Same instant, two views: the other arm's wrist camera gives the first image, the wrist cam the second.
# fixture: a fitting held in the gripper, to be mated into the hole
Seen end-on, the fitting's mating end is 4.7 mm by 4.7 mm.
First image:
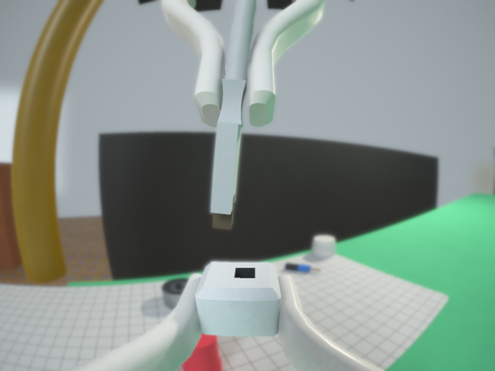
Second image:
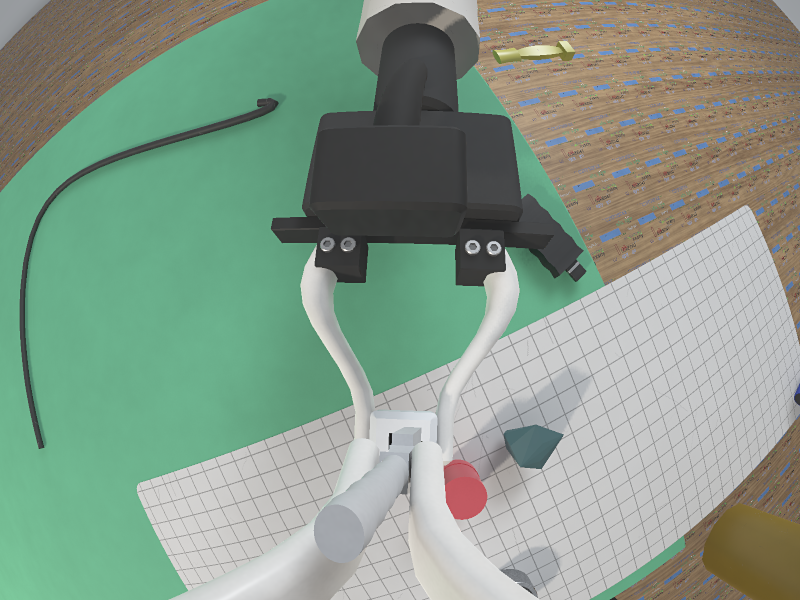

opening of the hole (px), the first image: (245, 272)
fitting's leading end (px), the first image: (222, 225)
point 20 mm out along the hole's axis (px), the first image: (244, 204)
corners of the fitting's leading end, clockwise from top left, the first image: (215, 222), (232, 223), (230, 230), (212, 228)
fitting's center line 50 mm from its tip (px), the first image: (241, 36)
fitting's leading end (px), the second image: (414, 448)
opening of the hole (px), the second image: (397, 441)
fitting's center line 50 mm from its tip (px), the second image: (379, 489)
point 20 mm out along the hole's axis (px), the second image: (393, 450)
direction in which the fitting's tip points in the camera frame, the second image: [0.12, 0.26, 0.96]
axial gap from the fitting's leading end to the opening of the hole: 14 mm
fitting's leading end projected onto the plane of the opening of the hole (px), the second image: (414, 442)
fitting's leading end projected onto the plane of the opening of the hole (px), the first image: (225, 272)
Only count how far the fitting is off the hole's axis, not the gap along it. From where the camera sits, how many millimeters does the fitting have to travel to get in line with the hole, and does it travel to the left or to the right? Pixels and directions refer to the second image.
6 mm, to the left
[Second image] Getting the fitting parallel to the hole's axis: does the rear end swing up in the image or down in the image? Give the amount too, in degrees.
0°
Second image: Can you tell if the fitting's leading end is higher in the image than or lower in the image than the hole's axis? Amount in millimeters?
0 mm
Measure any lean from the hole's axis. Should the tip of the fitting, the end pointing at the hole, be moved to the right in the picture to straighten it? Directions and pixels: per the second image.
No
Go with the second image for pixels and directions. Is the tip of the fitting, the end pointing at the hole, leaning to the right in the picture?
Yes
